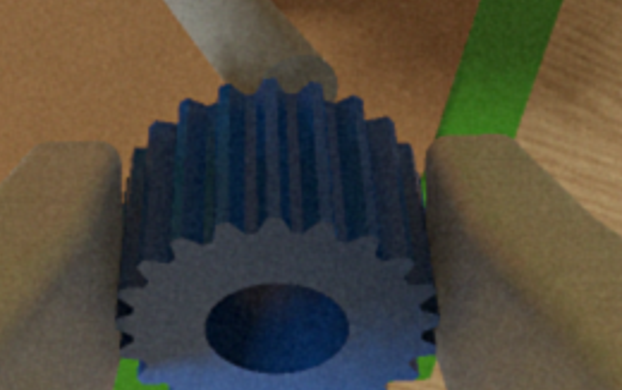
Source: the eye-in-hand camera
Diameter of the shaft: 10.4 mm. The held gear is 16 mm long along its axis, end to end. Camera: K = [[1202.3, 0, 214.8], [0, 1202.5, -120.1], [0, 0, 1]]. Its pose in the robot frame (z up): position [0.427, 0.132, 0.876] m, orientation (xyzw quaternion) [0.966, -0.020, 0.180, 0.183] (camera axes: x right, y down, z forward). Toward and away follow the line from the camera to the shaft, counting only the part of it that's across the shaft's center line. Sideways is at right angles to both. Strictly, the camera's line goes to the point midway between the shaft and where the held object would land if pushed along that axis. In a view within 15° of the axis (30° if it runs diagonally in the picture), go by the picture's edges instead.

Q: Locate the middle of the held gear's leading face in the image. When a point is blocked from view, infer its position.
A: x=272, y=187

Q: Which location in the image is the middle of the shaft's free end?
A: x=294, y=97

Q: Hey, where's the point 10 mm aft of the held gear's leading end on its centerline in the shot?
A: x=275, y=273

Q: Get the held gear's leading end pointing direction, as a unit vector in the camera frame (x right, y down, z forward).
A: [0.02, -0.55, 0.83]

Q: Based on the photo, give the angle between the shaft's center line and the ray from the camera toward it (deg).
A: 40

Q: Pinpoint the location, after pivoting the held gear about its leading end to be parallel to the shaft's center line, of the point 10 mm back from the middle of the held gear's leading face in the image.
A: x=317, y=251

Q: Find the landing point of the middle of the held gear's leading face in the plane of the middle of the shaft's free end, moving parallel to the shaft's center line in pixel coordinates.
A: x=221, y=113

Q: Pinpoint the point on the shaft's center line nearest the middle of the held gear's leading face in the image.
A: x=352, y=167

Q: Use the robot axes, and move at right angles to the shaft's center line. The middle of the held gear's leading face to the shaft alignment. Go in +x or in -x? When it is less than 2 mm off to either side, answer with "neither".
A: +x

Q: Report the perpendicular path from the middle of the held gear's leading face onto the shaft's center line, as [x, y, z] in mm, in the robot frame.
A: [8.5, 0.3, 0.0]

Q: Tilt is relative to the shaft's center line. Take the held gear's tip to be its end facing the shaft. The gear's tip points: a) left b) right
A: b
